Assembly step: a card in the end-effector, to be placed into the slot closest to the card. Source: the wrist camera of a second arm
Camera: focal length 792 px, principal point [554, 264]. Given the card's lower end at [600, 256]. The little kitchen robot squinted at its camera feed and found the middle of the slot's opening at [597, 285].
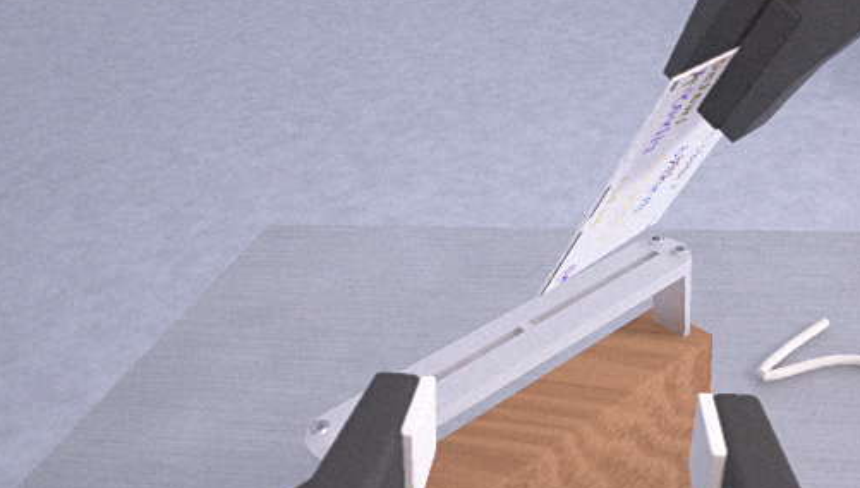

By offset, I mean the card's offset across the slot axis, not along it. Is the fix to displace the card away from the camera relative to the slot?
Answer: Yes
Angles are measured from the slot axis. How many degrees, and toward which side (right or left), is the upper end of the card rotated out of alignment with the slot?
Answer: 23.7° to the right
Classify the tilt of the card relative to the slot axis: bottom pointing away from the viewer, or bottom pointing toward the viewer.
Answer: Away
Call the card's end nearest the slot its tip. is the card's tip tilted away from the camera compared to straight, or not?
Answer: yes
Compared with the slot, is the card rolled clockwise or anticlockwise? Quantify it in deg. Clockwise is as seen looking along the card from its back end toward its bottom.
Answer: Anticlockwise, 4.2°
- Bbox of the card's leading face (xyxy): [540, 221, 653, 295]
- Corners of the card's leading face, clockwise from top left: [540, 292], [652, 221], [653, 223], [542, 295]
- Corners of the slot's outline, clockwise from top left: [527, 321], [653, 250], [660, 253], [534, 325]
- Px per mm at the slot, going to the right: 3.1
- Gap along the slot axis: 14.3 mm
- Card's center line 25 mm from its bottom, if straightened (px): [596, 181]
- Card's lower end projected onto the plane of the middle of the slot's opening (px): [602, 295]
